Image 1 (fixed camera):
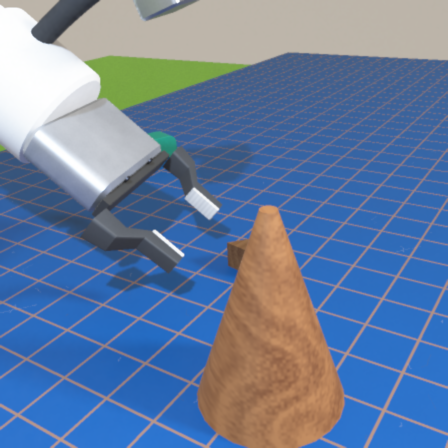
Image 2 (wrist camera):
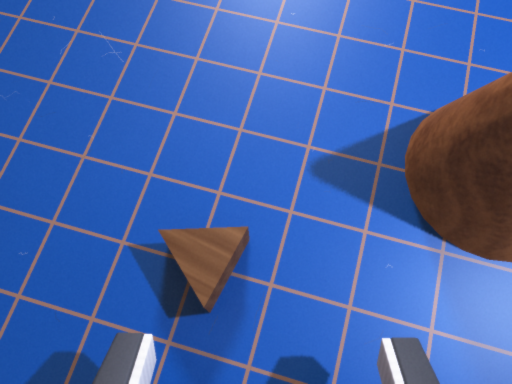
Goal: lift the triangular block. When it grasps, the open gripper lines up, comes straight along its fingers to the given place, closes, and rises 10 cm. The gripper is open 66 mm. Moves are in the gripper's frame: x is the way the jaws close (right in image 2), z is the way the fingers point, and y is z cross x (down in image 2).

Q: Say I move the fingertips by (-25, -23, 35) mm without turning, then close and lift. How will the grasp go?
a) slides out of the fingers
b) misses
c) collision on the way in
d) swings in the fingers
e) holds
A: b
